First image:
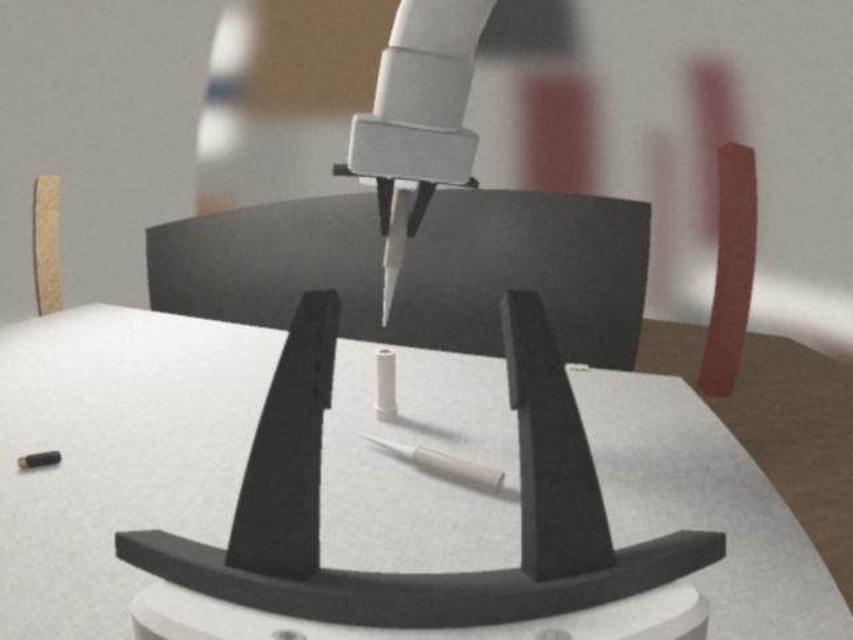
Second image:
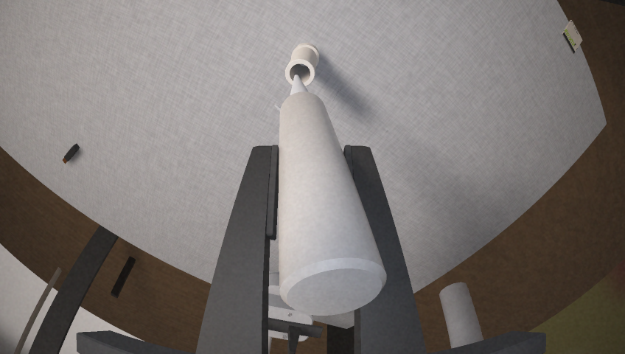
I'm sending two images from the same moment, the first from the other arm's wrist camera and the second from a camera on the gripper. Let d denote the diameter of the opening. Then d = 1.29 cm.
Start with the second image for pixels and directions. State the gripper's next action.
Swing the gripped dropper's back end 8° left, pivoting on its tip. Shift the gripped dropper 3.8 mm down in the image. Then guide it straight in.
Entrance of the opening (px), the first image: (385, 351)
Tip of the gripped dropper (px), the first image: (384, 326)
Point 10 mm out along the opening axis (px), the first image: (385, 340)
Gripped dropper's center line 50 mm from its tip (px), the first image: (391, 271)
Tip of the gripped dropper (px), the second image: (296, 76)
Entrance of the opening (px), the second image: (299, 73)
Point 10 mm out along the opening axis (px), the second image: (298, 77)
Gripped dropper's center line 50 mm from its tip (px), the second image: (302, 109)
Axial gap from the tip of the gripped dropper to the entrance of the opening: 22.4 mm
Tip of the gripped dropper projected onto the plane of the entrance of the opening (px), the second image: (299, 67)
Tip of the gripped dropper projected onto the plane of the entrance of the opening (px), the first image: (384, 350)

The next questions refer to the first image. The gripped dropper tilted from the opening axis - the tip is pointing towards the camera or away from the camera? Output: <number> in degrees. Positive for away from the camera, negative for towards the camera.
-1

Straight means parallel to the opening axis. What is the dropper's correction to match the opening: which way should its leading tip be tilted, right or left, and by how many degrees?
Right, 7 degrees

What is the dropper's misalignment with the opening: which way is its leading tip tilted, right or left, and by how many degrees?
Left, 7 degrees

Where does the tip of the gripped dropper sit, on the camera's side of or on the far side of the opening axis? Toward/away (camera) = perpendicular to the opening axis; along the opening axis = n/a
Far side

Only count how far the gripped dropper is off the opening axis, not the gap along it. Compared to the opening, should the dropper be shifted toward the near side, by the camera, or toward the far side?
Toward the near side, 3.7 mm.
